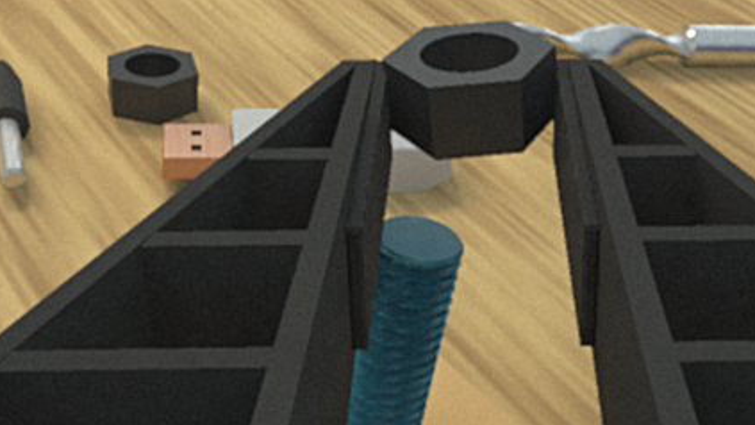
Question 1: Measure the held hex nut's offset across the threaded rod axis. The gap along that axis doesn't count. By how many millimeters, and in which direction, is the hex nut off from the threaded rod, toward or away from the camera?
8.1 mm away from the camera

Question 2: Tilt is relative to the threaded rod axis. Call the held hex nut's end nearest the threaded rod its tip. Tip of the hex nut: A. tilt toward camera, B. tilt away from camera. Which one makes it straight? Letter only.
A

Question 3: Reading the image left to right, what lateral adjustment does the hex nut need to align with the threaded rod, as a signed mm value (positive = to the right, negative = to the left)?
-3.1 mm

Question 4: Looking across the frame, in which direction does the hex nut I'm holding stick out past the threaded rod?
To the right.

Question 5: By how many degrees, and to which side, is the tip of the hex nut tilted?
15.4° to the right

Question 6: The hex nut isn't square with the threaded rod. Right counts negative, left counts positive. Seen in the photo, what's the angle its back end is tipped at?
15.4°

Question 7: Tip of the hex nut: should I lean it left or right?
Left.
